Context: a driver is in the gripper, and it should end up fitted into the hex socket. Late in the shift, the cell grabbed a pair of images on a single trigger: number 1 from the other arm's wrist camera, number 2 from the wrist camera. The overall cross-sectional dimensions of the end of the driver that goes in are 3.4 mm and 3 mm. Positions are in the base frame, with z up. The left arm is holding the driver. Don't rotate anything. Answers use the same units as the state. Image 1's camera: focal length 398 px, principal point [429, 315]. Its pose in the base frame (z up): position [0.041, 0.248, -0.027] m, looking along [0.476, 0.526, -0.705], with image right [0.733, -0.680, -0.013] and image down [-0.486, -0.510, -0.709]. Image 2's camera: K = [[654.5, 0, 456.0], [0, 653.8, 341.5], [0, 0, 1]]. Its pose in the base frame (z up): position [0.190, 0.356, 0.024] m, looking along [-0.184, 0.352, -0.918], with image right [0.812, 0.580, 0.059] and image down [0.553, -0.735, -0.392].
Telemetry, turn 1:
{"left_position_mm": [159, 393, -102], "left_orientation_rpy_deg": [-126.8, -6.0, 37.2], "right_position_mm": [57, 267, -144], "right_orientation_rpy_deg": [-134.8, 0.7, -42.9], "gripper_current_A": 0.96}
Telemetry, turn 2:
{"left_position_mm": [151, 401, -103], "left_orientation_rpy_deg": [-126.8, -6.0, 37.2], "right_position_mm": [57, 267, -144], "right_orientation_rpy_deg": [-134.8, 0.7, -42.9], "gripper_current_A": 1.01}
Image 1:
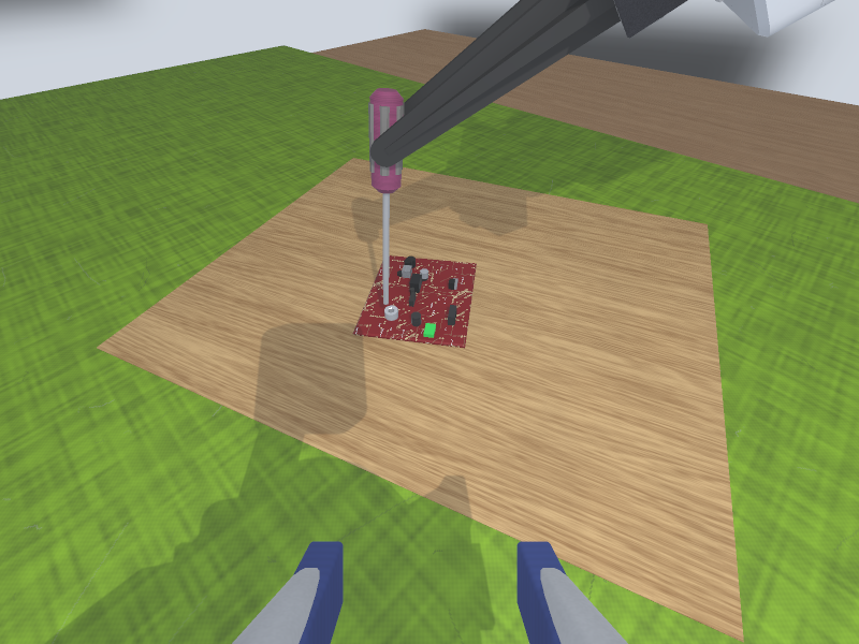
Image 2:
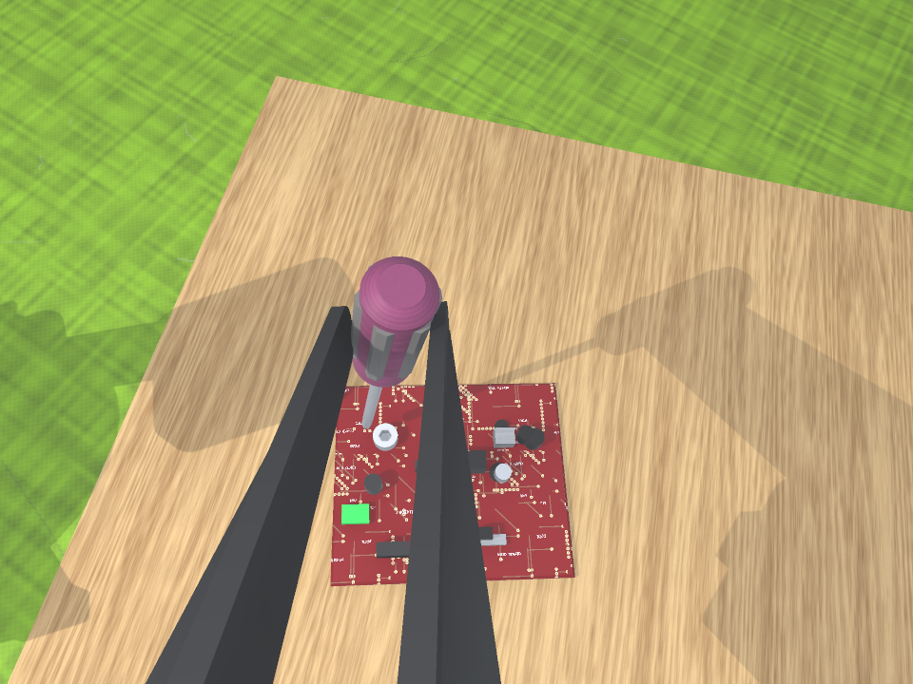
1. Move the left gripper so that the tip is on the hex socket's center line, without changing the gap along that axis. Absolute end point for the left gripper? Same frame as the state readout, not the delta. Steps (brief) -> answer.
Now at [151, 401, -103]
Move by [5, 3, 0]
x: 151 + 5 = 156
y: 401 + 3 = 404
z: -103 + 0 = -103
Answer: [156, 404, -103]
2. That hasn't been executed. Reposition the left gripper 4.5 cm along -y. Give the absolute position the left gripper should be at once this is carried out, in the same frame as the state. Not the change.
[151, 356, -103]
